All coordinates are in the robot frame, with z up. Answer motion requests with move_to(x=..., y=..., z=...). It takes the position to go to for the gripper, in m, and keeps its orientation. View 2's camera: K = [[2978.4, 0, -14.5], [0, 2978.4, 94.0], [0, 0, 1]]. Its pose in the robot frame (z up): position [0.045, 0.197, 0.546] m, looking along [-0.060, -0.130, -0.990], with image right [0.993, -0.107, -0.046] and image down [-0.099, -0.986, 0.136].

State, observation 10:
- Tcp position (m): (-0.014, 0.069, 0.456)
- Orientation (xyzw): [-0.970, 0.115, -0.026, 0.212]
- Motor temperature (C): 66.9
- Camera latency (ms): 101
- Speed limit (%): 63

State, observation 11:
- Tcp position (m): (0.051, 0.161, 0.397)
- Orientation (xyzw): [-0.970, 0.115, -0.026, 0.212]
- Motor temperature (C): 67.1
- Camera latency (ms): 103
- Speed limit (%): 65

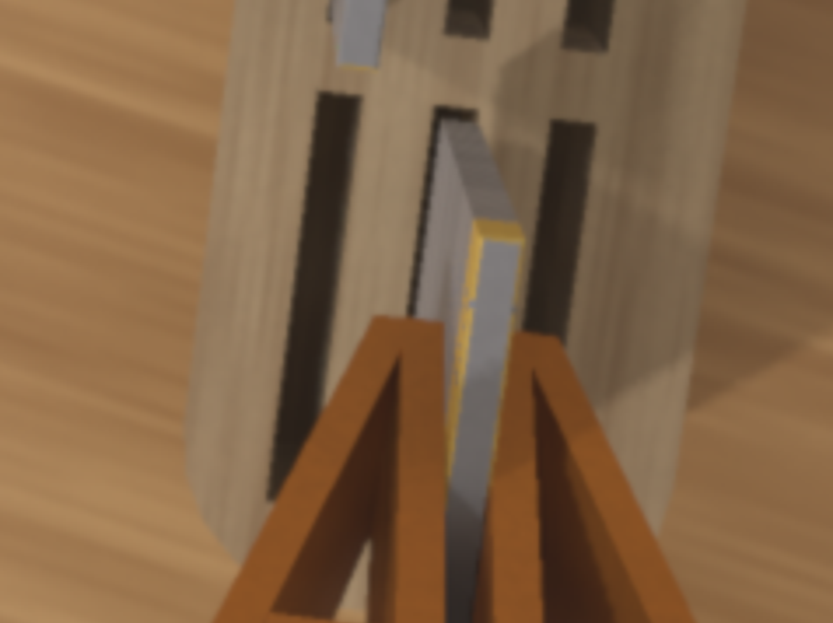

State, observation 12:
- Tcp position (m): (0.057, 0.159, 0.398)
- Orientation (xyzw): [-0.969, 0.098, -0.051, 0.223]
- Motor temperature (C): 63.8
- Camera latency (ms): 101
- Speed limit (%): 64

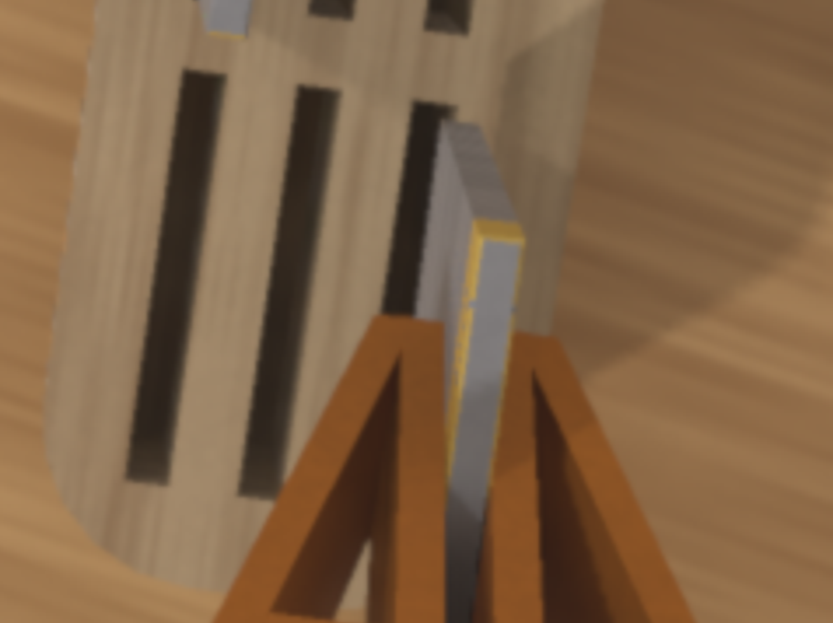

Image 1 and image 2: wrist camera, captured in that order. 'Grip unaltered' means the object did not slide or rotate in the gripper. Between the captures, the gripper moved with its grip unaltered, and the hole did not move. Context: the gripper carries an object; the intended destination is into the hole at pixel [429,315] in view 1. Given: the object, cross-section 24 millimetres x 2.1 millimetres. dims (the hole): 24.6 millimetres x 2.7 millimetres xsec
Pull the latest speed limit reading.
64%
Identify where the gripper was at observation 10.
(-0.014, 0.069, 0.456)
